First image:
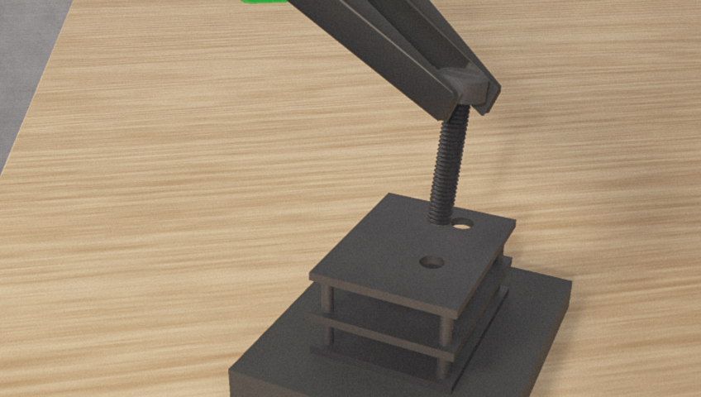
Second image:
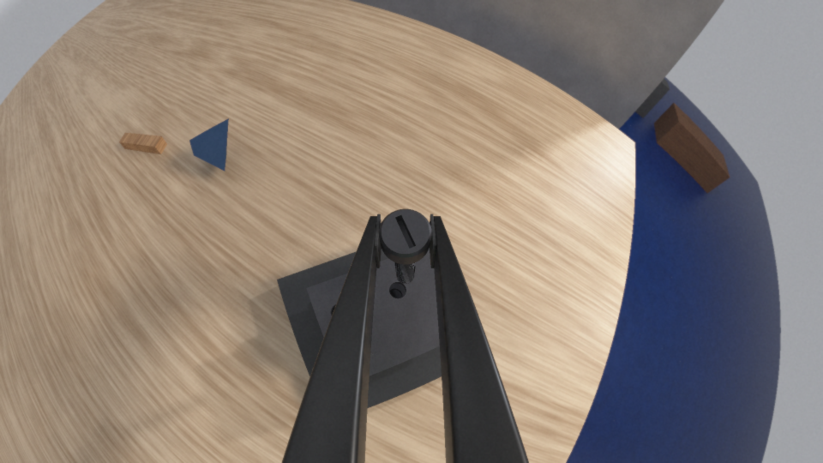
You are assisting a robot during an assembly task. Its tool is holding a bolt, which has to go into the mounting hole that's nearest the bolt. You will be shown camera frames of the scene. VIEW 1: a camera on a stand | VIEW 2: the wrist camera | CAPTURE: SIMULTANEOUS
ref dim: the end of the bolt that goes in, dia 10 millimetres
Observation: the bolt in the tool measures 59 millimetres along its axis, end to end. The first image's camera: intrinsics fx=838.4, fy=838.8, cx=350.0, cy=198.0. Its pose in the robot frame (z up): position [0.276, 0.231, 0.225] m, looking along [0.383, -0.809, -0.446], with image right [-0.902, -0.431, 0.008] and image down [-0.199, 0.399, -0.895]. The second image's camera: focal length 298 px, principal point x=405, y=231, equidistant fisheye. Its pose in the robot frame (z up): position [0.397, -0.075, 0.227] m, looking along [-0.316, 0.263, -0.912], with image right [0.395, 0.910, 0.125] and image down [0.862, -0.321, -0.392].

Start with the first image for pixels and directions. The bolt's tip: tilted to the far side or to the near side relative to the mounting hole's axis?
near side
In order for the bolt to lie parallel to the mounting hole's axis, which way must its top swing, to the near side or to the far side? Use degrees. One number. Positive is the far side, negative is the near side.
-5
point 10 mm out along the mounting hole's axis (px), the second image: x=399, y=286
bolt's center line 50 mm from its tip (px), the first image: x=459, y=96
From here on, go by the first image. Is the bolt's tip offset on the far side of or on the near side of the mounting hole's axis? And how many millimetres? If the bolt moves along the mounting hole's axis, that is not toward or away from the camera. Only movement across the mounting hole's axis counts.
near side, 4 mm
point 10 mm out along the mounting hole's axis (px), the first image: x=433, y=240
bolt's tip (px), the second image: x=405, y=275
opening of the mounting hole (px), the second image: x=397, y=290
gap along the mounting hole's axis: 20 mm
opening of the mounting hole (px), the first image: x=432, y=262
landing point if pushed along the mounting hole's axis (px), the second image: x=401, y=283
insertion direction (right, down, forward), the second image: [-0.13, 0.39, 0.91]
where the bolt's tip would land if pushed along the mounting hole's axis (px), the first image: x=435, y=267
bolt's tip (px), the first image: x=438, y=222
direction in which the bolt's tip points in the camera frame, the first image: [-0.11, 0.92, 0.37]
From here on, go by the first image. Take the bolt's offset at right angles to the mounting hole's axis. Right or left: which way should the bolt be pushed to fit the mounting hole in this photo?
It should be pushed to the left.
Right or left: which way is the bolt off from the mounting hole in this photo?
It's off to the right.
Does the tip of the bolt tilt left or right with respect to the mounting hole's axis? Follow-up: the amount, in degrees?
left, 5 deg
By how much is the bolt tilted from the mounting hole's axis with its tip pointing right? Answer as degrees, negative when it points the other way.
-5
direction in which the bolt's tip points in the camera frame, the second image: [0.00, 0.40, 0.92]
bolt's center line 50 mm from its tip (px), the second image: x=405, y=240
